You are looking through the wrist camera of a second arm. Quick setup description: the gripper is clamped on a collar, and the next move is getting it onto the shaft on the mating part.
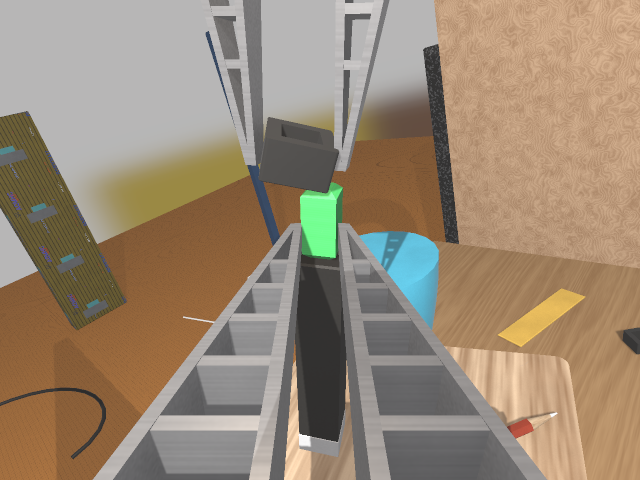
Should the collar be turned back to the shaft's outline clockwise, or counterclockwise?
clockwise
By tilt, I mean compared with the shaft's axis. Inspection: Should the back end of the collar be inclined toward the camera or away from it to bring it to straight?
The back end should be inclined 4° away from the camera.
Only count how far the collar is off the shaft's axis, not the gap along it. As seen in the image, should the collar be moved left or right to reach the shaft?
Right
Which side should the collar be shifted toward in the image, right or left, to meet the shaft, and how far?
Right, 8.2 mm
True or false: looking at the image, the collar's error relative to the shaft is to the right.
False
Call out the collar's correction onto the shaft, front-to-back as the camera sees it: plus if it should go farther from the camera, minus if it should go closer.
-1.8 mm
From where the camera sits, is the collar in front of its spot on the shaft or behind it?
behind
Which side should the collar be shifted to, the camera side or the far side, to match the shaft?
The camera side, 1.8 mm.
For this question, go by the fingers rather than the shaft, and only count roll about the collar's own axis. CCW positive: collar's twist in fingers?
+18°
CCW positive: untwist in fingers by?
-18°
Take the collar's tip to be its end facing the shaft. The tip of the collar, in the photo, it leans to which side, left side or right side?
left
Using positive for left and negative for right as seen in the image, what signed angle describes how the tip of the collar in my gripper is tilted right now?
14°
